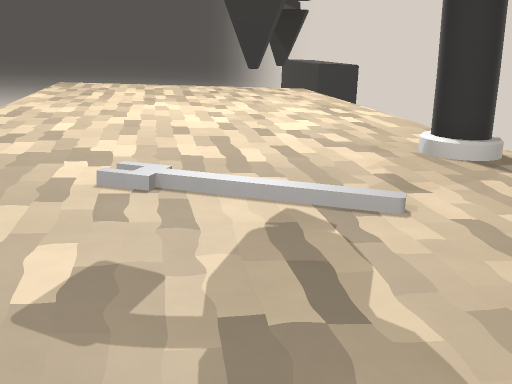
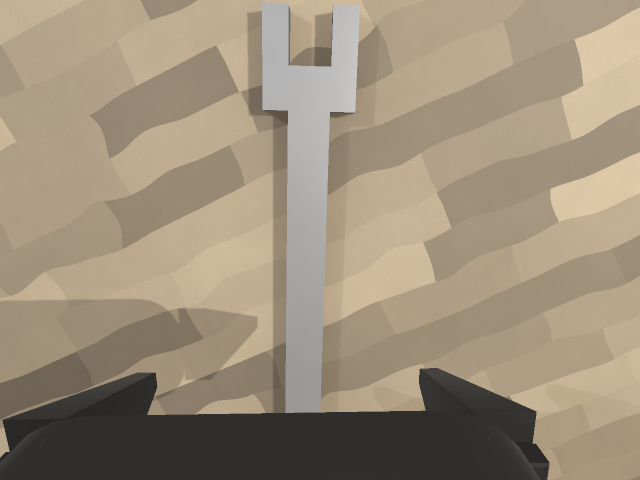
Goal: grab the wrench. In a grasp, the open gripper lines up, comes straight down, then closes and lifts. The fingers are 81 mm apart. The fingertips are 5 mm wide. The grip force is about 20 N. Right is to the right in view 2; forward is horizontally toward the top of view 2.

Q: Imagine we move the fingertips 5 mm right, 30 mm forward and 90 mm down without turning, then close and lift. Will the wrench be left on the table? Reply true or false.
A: false
